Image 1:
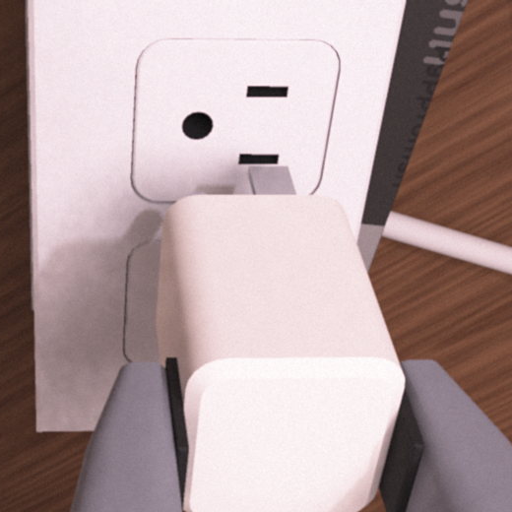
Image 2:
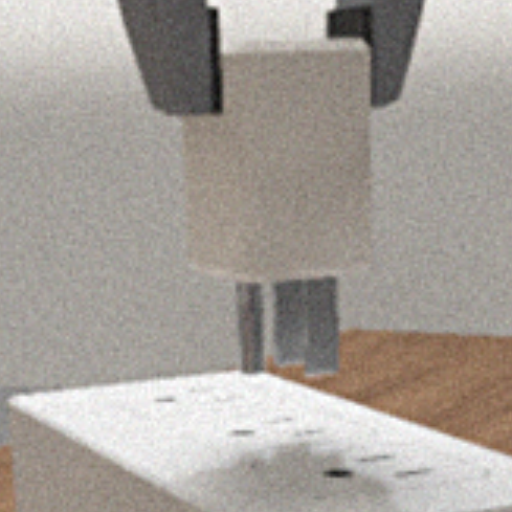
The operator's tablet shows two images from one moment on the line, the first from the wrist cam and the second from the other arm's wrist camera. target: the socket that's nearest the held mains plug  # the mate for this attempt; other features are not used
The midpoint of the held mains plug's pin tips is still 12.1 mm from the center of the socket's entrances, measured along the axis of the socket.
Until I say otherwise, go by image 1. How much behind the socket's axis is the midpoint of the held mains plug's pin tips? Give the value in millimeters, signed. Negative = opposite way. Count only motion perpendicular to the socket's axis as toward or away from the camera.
6.6
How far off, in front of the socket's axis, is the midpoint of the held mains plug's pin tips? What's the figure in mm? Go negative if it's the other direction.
-6.6
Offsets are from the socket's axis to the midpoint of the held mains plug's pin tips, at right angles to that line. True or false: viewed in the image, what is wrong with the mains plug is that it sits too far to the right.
False
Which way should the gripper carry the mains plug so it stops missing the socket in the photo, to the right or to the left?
It should carry it to the right.
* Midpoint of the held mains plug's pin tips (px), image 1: (231, 202)
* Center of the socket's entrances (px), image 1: (232, 126)
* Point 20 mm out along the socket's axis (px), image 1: (248, 191)
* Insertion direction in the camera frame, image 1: [-0.05, -0.65, 0.76]
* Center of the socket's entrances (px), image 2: (270, 429)
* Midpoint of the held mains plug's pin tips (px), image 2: (281, 371)
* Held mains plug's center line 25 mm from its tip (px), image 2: (277, 232)
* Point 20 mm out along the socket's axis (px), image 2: (267, 323)
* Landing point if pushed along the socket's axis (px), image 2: (282, 436)
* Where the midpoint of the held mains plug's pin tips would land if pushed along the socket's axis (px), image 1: (223, 163)
